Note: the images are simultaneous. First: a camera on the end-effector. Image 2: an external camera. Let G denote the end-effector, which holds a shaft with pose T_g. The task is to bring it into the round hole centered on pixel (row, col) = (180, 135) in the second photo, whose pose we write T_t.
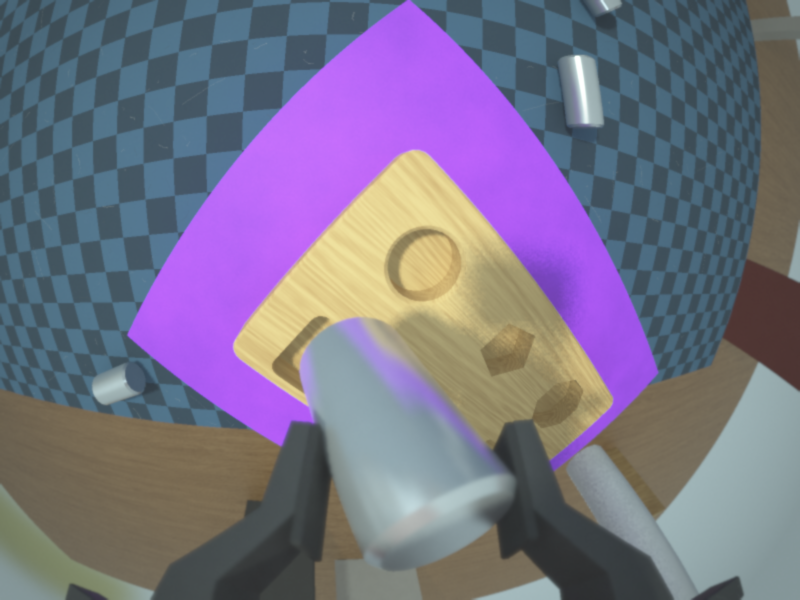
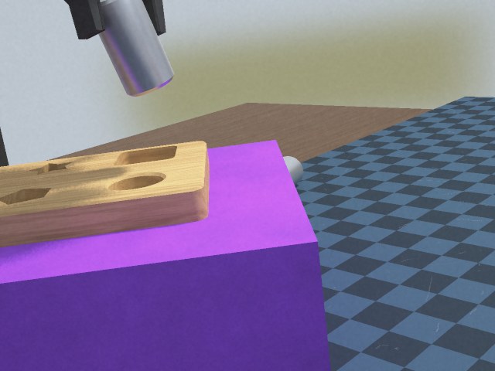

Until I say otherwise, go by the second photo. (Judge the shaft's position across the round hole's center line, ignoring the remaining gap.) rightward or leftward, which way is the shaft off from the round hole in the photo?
rightward
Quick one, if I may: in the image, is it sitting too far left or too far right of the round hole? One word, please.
right
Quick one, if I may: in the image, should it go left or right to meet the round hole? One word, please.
left
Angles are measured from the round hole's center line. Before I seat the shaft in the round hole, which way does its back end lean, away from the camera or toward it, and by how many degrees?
Toward the camera, by 5 degrees.
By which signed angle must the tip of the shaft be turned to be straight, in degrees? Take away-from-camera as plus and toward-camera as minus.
-5°
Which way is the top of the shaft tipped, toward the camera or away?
toward
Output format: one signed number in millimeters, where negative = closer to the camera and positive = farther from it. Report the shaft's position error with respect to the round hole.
28.4
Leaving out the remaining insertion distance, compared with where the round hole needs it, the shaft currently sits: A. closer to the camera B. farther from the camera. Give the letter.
B
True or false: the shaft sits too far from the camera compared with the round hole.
True
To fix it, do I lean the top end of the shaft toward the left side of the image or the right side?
Right side
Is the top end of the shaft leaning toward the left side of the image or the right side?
Left side
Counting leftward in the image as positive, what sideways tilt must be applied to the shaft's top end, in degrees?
-15°
